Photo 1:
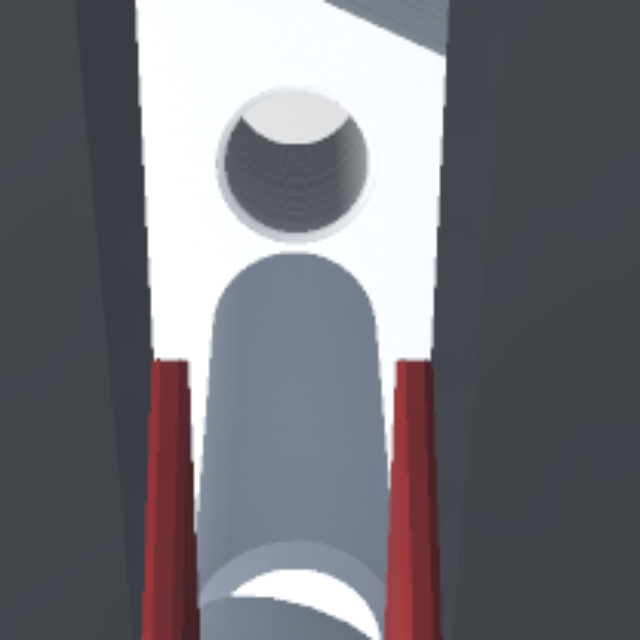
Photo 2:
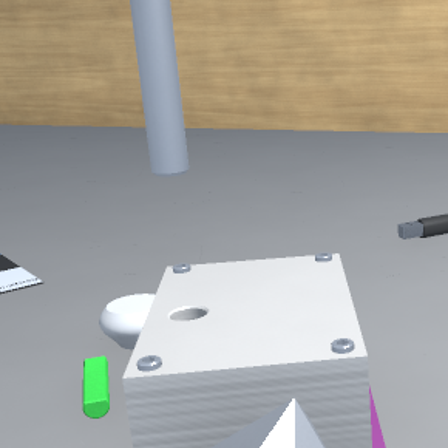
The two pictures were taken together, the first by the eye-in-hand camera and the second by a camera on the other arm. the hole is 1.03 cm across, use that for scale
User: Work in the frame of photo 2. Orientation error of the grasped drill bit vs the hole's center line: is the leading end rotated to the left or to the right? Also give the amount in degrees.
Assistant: 0°
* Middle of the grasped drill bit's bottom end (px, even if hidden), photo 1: (294, 326)
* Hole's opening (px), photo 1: (296, 165)
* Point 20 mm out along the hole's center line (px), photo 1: (297, 239)
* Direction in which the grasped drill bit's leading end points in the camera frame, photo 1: [0.00, -0.43, 0.90]
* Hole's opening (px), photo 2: (188, 313)
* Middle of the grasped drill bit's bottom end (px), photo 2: (170, 173)
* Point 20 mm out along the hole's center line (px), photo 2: (179, 244)
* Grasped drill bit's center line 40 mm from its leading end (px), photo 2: (151, 15)
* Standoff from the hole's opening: 39.7 mm
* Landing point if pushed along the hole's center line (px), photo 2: (188, 313)
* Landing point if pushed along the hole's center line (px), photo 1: (293, 163)
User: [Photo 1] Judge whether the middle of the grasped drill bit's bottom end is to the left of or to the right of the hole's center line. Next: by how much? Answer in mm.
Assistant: Left, 0.2 mm
